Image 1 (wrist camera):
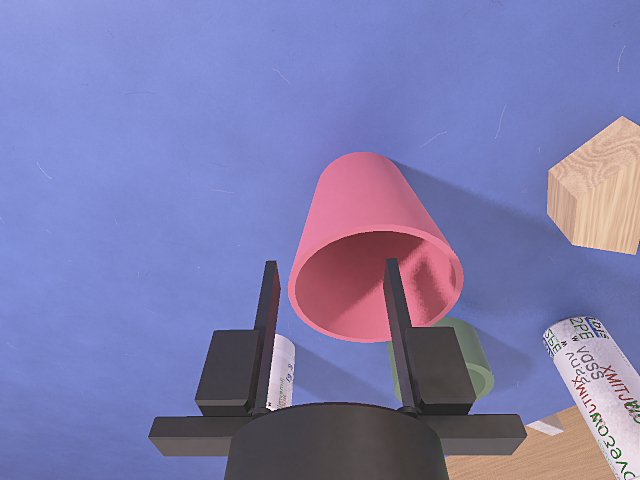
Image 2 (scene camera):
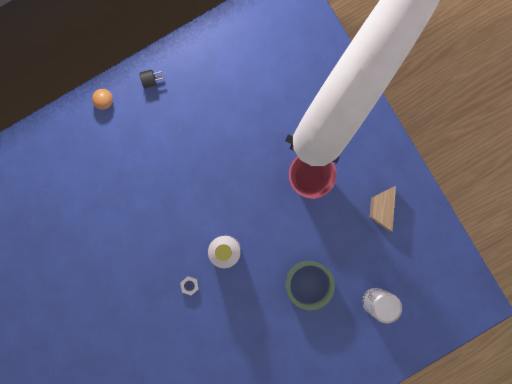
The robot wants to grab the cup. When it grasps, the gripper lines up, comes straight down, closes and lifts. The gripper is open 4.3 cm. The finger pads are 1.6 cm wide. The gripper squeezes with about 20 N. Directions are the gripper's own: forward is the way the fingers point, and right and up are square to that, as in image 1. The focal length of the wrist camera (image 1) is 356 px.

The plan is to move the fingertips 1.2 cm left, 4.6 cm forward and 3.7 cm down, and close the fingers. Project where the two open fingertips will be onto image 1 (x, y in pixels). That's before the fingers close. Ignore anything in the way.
[273, 261] and [347, 259]

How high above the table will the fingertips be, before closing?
6.5 cm

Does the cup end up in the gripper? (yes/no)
yes

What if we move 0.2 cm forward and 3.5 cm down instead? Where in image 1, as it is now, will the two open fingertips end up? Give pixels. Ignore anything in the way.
[287, 322] and [377, 320]

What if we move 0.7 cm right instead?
[295, 272] and [401, 270]

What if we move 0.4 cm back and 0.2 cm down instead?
[278, 284] and [384, 282]

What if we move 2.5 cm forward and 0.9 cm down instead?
[286, 249] and [375, 247]
